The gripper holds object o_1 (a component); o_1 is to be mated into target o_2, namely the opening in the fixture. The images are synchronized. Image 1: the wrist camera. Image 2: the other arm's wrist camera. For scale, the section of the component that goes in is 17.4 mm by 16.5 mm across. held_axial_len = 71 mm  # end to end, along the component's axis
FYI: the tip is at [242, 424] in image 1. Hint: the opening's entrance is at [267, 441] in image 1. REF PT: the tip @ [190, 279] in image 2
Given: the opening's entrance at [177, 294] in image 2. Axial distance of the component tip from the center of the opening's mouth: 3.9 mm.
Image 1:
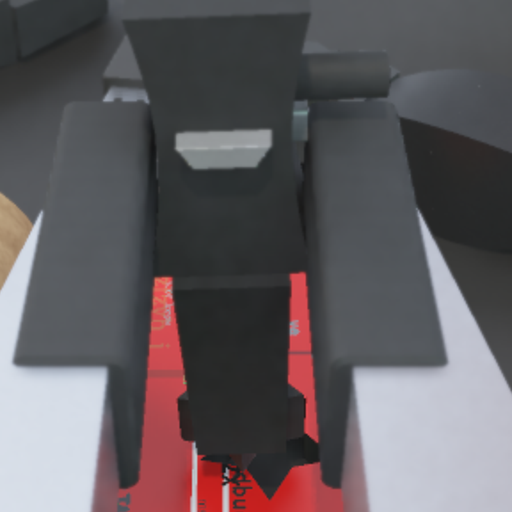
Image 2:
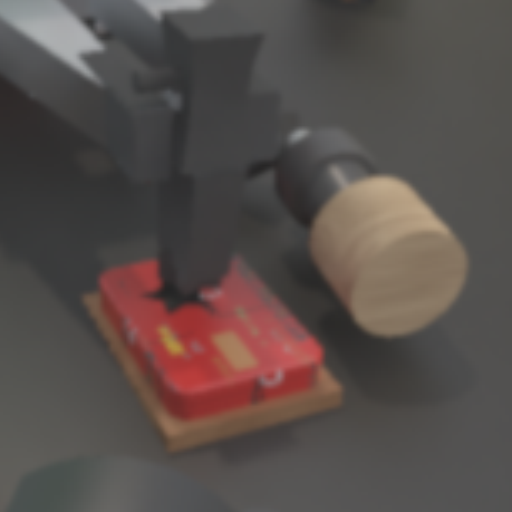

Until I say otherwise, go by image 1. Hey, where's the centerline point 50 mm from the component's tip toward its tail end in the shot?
[226, 139]
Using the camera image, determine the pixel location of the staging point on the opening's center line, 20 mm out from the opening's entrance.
[269, 346]
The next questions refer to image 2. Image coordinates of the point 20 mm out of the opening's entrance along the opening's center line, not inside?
[179, 229]
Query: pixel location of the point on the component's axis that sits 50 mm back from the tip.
[204, 105]
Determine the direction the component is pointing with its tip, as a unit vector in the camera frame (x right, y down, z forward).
[-0.08, 0.88, 0.47]
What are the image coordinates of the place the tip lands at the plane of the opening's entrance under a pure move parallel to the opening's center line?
[190, 291]
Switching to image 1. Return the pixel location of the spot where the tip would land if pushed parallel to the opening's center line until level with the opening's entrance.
[242, 441]
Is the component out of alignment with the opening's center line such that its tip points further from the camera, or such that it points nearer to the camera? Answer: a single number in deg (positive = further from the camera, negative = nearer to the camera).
-1
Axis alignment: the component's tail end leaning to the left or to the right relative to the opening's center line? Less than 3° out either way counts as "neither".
neither
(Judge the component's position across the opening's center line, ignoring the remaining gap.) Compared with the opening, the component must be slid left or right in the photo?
Right
